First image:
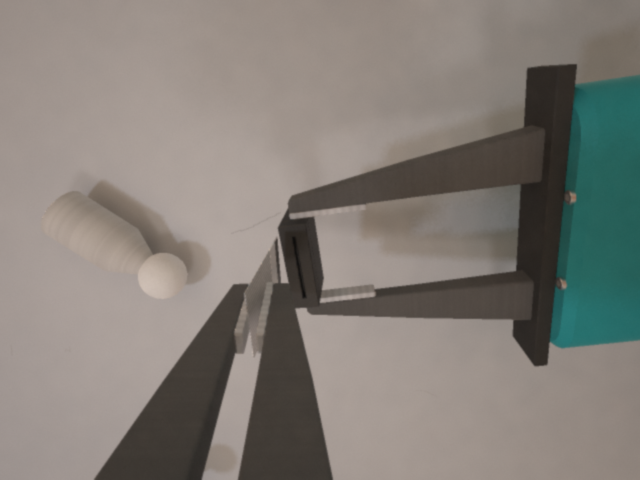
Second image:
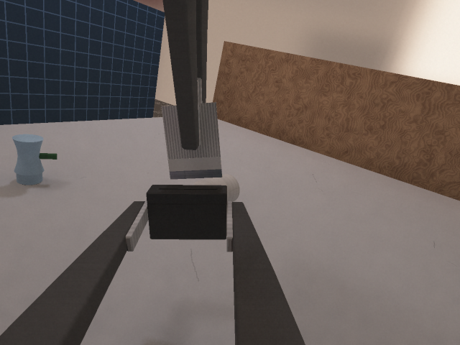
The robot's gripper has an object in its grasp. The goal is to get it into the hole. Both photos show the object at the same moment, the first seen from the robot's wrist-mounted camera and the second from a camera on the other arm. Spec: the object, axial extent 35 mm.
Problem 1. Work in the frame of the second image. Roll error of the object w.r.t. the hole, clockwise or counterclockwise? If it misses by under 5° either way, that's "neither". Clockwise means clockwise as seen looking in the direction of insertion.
clockwise
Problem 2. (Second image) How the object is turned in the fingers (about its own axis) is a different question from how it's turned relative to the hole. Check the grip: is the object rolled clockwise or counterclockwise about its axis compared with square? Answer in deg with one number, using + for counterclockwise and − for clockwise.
1
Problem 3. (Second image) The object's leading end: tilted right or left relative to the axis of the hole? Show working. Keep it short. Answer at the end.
Leading end at (196, 178)
10 mm back along its center line: (193, 157)
If it were straight, that would be at (195, 158)
The difference has a component of 1.6 px left
At about 2.12 px/mm, that's 1.6 / 2.12 = 0.8 mm
Its back end leans asin(0.8 / 10) = 5° that way, so its leading end points right
Answer: right
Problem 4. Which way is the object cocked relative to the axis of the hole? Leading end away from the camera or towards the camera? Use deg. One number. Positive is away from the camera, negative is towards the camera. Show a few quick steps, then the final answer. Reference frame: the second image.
If it were straight, the object would be seen about 70° from end-on
It's seen about 77° from end-on
Its back end leans 77 - 70 = 7° away from the camera, so its leading end points towards the camera
Answer: -7
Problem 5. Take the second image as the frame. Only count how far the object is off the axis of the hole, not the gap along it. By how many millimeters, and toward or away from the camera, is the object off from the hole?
6.4 mm away from the camera.
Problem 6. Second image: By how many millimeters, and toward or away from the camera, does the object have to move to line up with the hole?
6.4 mm toward the camera.
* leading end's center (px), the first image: (279, 266)
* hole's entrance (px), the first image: (299, 268)
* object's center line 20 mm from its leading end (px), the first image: (263, 298)
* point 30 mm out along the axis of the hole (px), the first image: (286, 311)
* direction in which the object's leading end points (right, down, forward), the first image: [0.17, -0.48, 0.86]
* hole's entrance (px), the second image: (188, 188)
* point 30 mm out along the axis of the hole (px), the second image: (185, 124)
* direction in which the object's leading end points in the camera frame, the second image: [0.07, 0.97, 0.22]
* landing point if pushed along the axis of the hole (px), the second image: (196, 183)
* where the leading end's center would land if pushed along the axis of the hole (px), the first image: (280, 263)
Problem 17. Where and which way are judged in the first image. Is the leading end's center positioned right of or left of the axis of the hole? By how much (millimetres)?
7.5 mm left
